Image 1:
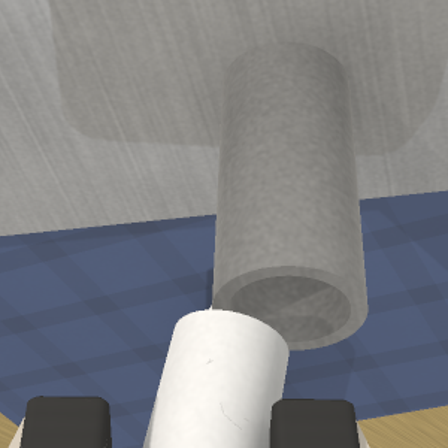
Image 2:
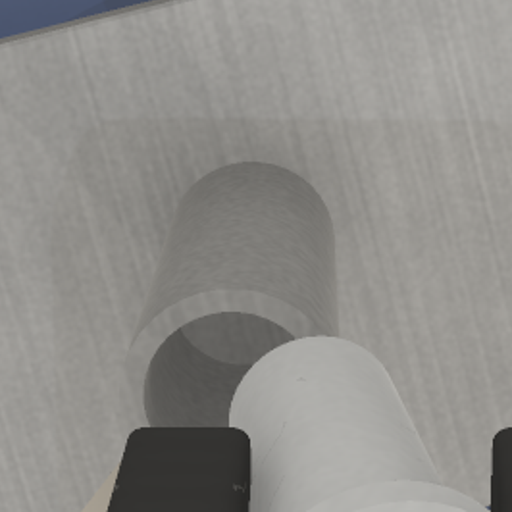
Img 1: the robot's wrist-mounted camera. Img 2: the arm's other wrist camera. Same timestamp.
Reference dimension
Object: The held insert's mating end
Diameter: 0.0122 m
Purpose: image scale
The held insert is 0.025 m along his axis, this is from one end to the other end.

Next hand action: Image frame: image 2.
Tilt the held insert's rear end 9° left, pivoting on its tip. Shift the held insert 6 mm left and 1 mm away from the camera. Then push it straight in.
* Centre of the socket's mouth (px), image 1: (289, 310)
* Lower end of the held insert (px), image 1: (230, 343)
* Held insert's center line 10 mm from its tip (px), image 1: (211, 434)
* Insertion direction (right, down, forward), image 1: [0.05, -0.69, 0.73]
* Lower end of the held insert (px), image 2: (313, 416)
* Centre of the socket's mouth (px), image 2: (231, 394)
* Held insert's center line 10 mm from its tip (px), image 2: (339, 491)
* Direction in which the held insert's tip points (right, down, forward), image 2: [-0.21, -0.16, 0.97]
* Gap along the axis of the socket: 4 mm
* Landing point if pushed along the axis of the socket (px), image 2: (313, 389)
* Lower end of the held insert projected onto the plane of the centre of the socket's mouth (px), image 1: (232, 308)
